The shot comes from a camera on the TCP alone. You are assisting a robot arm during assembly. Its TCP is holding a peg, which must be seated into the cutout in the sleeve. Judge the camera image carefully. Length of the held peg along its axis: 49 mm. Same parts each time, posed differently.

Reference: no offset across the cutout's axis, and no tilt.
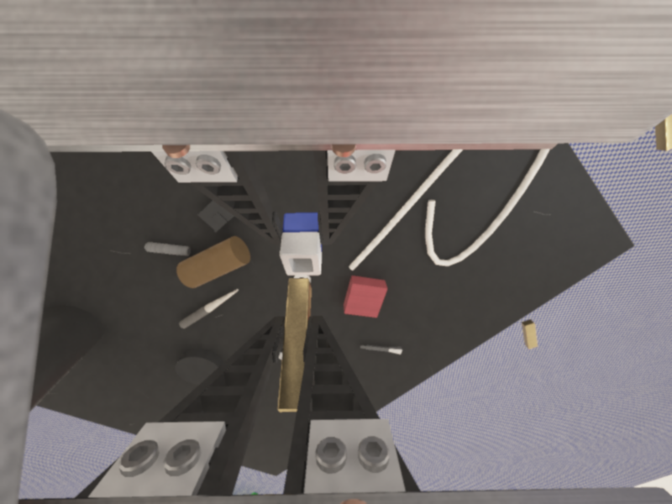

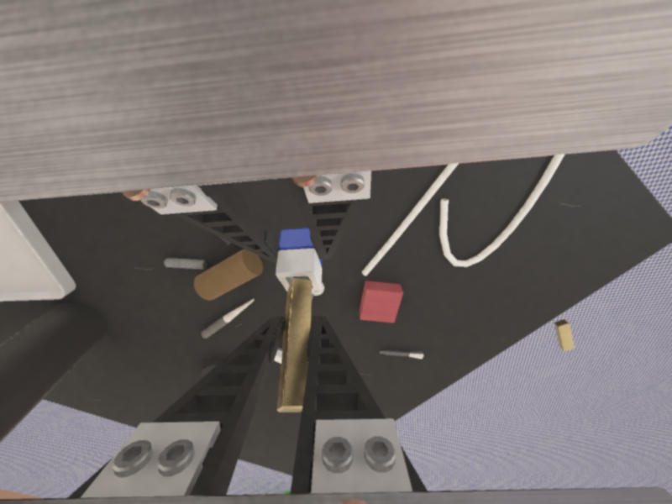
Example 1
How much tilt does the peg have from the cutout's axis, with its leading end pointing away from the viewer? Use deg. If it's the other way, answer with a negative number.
5
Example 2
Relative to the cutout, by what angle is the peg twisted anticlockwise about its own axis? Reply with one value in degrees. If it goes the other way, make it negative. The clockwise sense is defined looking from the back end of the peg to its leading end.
-25
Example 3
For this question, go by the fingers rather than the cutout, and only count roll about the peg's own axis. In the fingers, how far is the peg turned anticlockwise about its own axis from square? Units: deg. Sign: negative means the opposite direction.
-19
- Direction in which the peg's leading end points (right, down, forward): [-0.03, -0.82, 0.57]

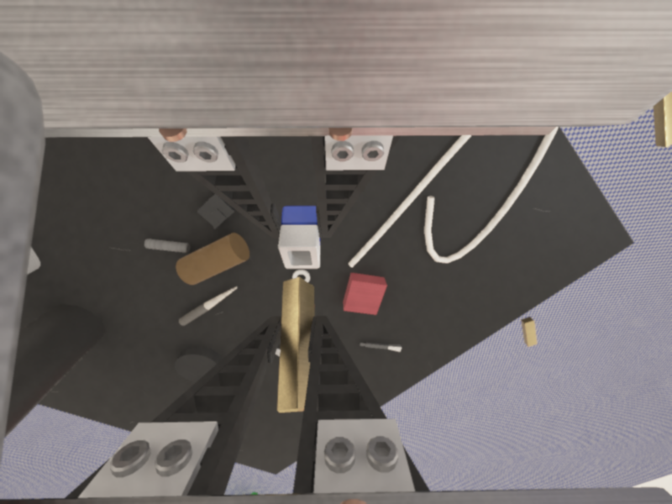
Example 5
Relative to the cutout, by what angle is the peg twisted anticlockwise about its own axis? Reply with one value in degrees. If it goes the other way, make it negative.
28
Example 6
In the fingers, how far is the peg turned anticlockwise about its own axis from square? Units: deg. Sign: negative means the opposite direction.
28
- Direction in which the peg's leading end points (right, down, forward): [-0.06, -0.86, 0.50]
